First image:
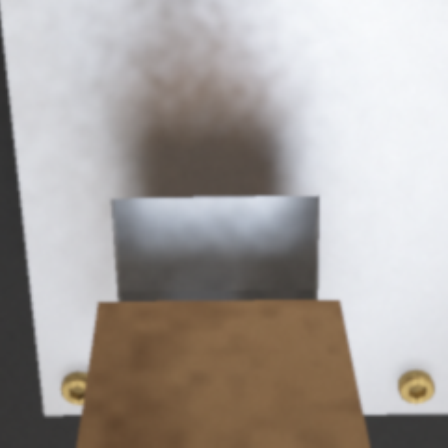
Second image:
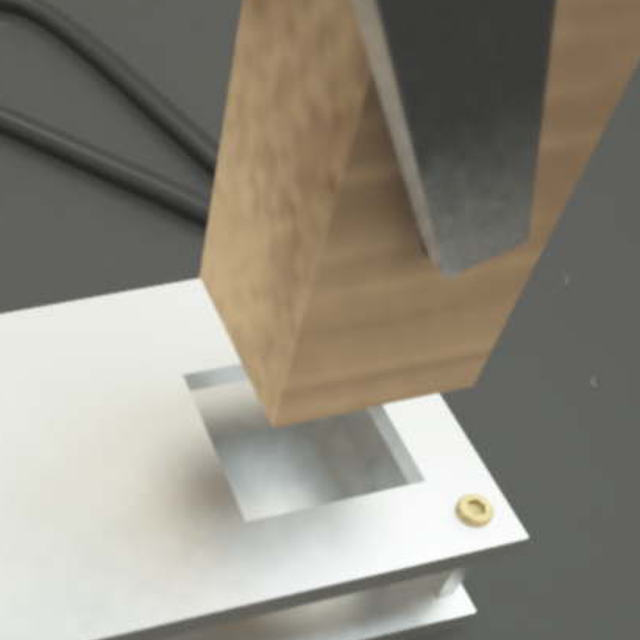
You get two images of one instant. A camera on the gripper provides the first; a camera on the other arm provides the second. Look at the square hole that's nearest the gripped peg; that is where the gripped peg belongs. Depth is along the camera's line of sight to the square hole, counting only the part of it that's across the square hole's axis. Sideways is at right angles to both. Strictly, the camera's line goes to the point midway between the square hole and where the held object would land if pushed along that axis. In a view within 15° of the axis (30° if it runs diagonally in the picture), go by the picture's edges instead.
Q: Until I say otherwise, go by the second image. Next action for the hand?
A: It's lined up and straight, so guide it straight in.
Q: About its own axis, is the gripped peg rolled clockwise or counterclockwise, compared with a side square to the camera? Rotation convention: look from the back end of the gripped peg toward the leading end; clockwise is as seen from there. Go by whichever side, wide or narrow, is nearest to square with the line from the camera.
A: counterclockwise
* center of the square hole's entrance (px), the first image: (217,283)
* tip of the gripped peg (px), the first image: (220,395)
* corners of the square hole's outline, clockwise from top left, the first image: (110,198), (320,195), (316,362), (122,364)
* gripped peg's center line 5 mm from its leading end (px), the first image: (221,427)
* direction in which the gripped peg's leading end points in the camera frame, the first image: [0.04, -0.37, 0.93]
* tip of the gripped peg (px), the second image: (330,329)
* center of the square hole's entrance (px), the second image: (299,426)
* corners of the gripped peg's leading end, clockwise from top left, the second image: (199,276), (379,244), (473,386), (272,428)
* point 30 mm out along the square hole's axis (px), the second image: (345,280)
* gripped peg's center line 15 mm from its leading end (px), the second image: (357,244)
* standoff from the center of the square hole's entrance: 20.9 mm
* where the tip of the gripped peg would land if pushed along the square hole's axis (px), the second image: (300,425)
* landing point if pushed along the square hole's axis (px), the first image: (217,283)
